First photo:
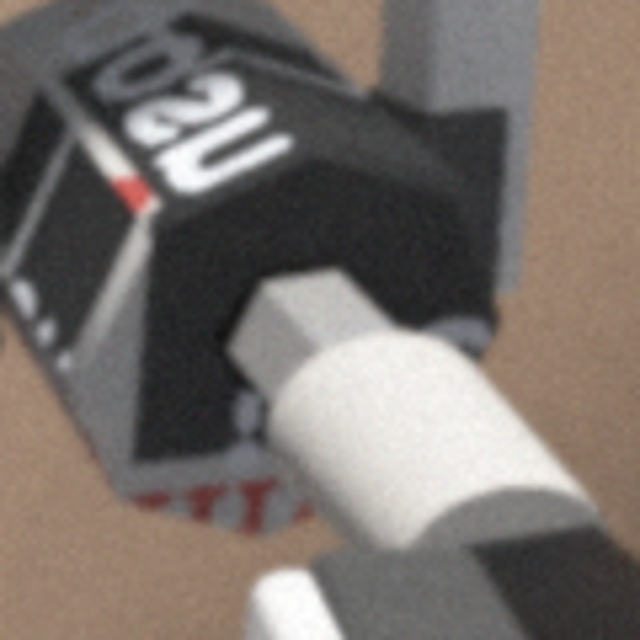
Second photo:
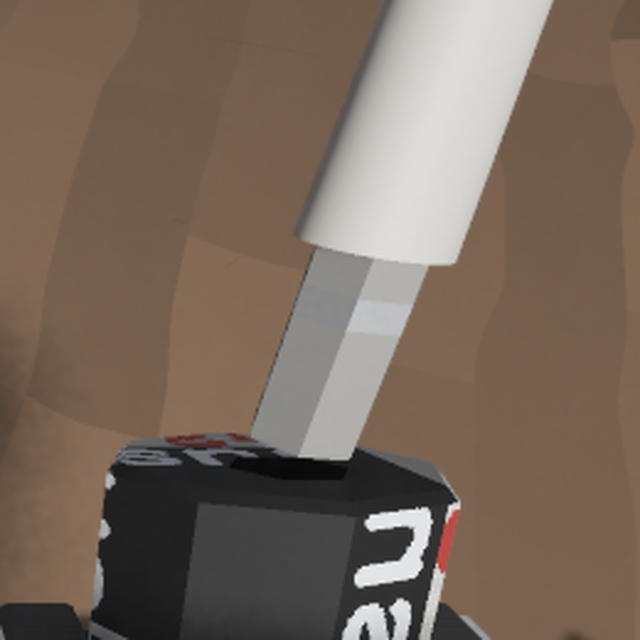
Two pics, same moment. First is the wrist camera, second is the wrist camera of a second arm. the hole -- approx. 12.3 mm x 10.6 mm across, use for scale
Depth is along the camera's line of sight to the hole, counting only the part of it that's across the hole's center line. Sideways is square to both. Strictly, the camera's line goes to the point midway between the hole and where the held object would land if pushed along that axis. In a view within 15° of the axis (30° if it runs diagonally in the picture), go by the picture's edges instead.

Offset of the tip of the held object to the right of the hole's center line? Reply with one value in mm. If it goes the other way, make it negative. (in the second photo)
+0.5

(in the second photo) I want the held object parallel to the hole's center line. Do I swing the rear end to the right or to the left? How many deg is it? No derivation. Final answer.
Left, 10°

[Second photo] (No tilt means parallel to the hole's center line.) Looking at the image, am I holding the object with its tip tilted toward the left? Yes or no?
Yes

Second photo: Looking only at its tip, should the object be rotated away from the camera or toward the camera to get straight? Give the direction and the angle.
Toward the camera, 6°

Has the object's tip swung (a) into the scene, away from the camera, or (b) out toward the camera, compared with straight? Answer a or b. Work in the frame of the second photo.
a

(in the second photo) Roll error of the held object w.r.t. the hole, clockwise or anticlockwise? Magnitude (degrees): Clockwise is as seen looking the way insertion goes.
Anticlockwise, 7°

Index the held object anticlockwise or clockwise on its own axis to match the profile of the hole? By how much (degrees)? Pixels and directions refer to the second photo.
Clockwise, 7°

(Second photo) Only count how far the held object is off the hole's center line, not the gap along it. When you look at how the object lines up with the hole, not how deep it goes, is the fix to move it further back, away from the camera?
Yes
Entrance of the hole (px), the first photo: [289, 328]
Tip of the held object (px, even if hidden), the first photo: [301, 336]
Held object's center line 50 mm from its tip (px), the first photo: [536, 602]
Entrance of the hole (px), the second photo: [288, 467]
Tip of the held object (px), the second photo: [298, 441]
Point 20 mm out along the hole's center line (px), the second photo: [323, 260]
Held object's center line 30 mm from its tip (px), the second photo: [422, 117]
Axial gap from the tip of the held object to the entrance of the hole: 2.8 mm
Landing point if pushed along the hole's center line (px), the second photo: [294, 469]
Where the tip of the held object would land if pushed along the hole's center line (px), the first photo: [287, 319]
